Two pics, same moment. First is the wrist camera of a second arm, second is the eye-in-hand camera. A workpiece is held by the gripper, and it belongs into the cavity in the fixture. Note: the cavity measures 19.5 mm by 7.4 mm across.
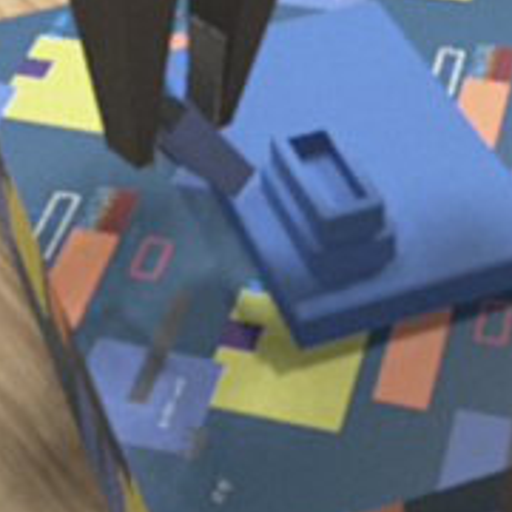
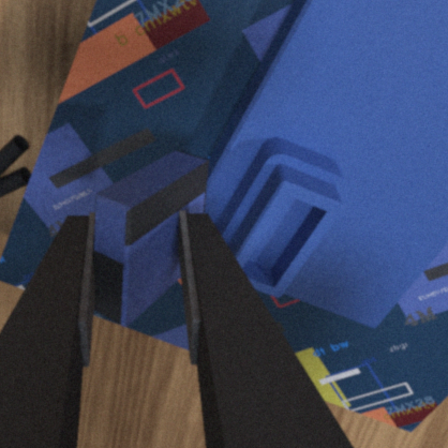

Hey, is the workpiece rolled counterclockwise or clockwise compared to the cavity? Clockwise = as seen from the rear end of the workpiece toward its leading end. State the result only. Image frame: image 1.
Counterclockwise

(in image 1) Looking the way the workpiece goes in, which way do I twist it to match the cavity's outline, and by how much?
Clockwise, 22°

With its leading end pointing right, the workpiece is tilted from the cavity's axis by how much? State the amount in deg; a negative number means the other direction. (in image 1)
+28

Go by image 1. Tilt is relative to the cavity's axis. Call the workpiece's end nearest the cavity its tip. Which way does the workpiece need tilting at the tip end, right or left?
Left

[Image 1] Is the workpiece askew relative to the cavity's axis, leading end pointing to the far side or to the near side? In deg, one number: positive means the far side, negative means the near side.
+15

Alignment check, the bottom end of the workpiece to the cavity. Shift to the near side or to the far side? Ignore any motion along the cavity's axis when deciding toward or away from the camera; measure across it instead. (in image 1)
Far side

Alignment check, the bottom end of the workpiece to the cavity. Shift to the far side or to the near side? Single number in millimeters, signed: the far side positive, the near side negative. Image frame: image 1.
+3.6

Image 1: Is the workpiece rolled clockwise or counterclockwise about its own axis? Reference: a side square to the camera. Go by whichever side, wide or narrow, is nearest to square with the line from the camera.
Counterclockwise

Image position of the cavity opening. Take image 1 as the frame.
[326, 167]

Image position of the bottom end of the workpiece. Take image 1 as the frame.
[213, 166]

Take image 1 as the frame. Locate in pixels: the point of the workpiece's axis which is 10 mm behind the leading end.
[183, 136]

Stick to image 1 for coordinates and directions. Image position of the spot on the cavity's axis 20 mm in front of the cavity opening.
[326, 74]

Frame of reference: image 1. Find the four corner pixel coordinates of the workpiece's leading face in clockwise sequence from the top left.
[191, 136], [255, 172], [236, 197], [173, 160]

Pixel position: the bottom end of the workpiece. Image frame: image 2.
[190, 204]

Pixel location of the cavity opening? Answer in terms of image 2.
[281, 243]

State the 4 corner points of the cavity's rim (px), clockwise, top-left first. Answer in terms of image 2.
[288, 196], [327, 211], [274, 287], [238, 274]

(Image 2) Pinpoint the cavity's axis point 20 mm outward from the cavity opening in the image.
[301, 337]

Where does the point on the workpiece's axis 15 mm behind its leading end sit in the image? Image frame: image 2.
[138, 241]

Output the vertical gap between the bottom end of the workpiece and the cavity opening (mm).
3.7

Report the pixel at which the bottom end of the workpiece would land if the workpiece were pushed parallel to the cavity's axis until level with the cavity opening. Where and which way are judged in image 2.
[190, 191]

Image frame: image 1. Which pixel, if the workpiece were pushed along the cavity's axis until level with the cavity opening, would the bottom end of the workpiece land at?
[214, 182]

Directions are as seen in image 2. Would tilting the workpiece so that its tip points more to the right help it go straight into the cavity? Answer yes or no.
no

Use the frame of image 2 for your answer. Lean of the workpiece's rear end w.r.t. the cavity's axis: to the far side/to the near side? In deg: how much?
15° to the near side

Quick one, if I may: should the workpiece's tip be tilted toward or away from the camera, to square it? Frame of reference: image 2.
Toward
